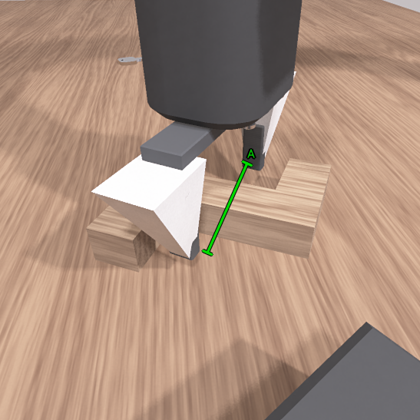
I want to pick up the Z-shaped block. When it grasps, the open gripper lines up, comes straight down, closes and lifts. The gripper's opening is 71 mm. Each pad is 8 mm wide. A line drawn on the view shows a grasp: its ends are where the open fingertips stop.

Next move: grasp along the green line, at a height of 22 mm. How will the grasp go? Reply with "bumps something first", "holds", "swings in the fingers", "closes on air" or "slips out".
closes on air
